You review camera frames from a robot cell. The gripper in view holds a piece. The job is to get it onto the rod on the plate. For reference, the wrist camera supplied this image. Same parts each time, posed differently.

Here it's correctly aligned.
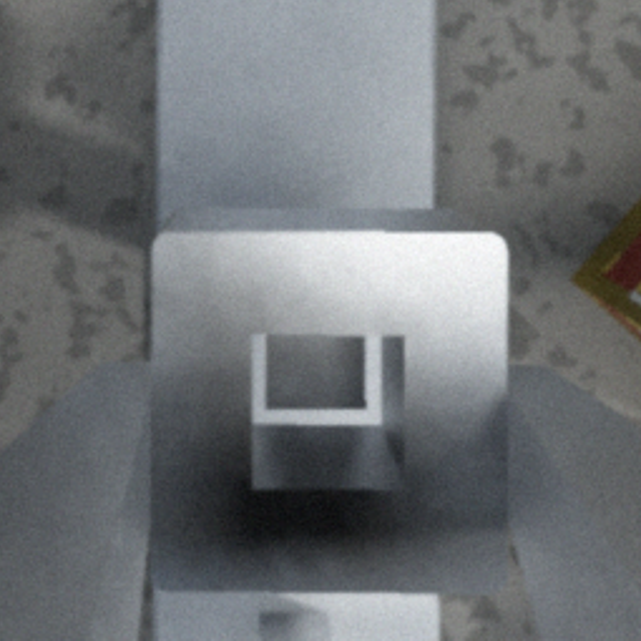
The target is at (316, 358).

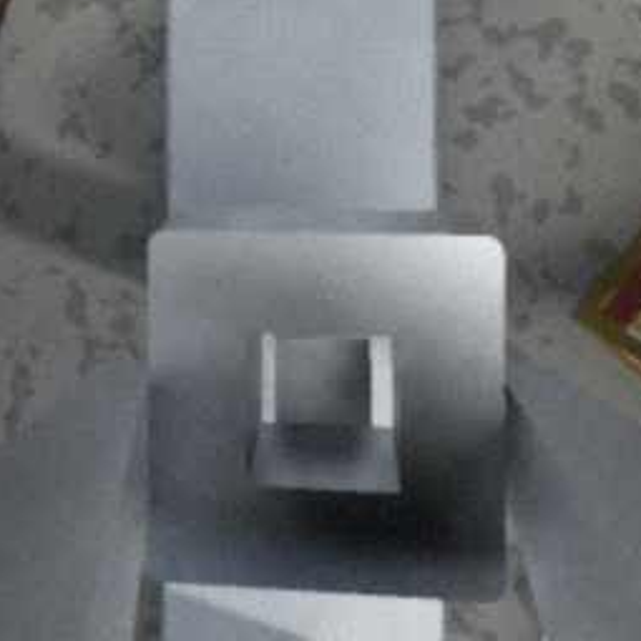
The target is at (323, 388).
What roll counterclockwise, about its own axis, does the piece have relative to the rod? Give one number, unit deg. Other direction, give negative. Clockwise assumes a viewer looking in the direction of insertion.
0

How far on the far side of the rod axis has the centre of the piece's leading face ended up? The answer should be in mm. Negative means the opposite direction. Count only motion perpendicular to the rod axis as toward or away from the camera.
-4.1

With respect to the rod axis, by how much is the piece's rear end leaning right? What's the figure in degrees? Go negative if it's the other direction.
-6

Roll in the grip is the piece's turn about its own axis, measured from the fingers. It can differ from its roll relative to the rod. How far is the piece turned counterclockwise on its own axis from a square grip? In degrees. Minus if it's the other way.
0
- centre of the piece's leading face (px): (326, 359)

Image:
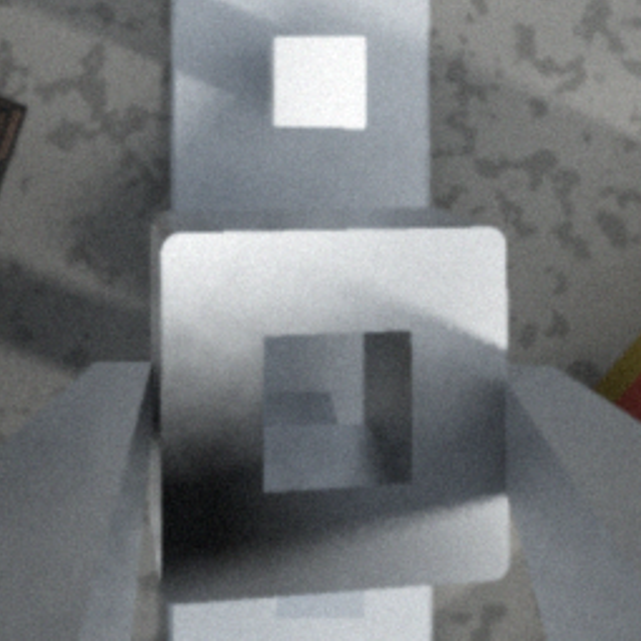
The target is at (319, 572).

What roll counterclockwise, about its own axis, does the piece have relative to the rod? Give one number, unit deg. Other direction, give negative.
0

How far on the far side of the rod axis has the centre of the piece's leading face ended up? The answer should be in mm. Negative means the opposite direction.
-27.9

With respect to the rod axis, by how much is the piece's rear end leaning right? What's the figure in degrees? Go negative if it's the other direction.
9

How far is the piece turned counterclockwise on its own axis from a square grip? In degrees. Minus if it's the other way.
0
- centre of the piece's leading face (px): (301, 360)

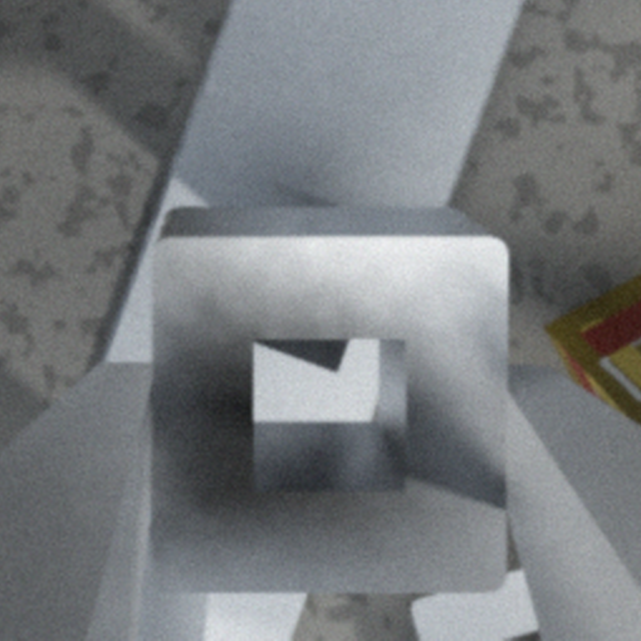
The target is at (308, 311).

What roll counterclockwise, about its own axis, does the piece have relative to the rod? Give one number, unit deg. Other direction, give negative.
20

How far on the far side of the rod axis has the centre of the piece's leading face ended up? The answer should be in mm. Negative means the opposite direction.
3.4

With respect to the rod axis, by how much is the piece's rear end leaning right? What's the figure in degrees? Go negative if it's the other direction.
2

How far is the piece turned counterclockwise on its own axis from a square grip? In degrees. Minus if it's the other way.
0
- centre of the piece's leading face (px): (313, 356)

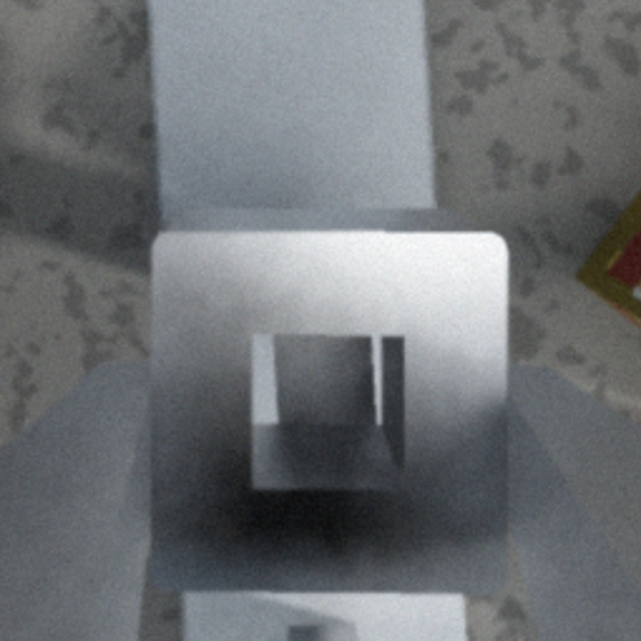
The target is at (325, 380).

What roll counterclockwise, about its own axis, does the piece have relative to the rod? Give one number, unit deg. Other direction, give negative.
-4

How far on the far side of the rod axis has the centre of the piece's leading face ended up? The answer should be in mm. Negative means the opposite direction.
-2.8

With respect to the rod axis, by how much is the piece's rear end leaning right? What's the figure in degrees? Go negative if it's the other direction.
0

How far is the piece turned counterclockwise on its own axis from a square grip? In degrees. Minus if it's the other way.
0
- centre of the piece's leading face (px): (316, 359)
